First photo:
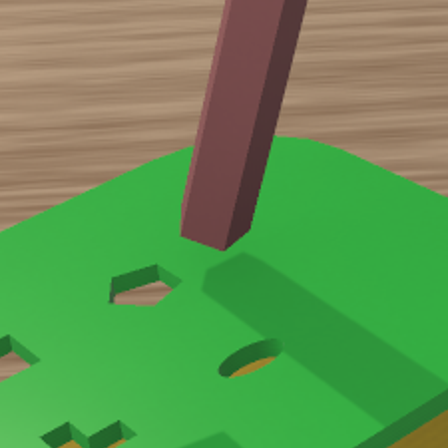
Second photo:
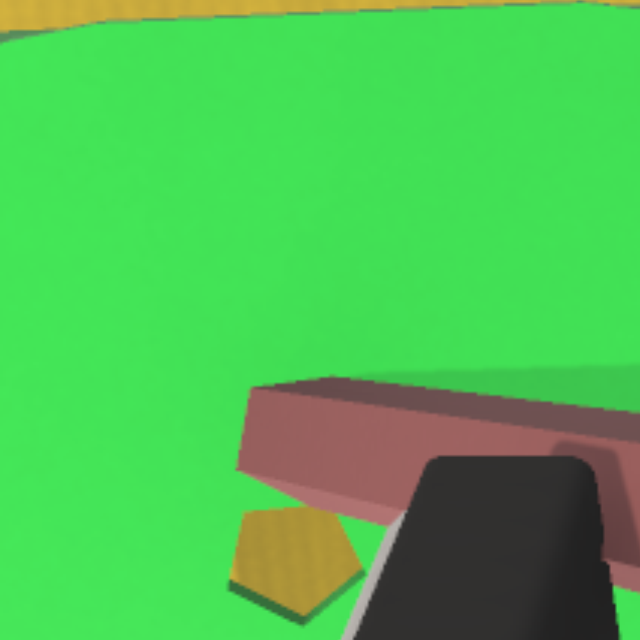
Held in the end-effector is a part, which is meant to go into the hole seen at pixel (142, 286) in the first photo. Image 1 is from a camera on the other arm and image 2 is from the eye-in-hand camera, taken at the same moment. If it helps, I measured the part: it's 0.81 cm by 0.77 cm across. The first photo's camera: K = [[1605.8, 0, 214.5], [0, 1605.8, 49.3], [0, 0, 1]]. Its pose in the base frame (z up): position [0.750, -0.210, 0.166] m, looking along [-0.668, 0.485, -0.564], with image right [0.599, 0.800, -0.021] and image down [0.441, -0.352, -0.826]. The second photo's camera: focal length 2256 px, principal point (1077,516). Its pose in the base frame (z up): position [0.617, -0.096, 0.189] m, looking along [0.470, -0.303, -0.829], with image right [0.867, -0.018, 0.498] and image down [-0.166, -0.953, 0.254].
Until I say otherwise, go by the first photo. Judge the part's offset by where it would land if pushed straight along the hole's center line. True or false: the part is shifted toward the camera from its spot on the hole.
False
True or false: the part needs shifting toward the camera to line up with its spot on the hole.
True
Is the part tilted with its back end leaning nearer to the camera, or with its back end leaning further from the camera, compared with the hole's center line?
nearer
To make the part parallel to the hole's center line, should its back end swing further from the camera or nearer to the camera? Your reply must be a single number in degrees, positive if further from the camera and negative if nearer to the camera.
14.1
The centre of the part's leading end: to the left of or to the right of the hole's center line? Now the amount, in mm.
right, 8.6 mm
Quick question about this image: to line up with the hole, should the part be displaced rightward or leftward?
It should be displaced leftward.
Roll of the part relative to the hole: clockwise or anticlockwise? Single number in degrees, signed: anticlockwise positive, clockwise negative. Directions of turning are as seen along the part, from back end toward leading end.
0.0
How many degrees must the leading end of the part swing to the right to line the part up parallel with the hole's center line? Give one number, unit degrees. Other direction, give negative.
17.2
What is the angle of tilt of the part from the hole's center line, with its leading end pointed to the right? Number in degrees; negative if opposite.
-17.2
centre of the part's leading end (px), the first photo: (211,225)
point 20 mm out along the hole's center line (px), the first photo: (109,121)
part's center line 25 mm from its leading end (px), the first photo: (254,39)
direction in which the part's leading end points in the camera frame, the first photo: [-0.17, 0.80, 0.57]
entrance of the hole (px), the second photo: (294,561)
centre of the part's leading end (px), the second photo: (300,437)
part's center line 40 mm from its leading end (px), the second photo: (580,491)
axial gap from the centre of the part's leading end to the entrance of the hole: 4.0 mm
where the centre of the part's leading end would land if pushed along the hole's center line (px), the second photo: (301,421)
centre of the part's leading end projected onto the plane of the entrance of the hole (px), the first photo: (217,256)
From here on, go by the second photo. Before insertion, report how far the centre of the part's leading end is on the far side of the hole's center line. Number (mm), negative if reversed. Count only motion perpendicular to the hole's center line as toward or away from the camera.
-9.1
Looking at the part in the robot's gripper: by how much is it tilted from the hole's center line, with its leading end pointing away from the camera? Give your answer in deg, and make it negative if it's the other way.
12.8
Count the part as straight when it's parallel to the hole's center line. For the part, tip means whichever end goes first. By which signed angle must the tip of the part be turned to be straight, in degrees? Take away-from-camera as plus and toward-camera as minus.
-12.8°
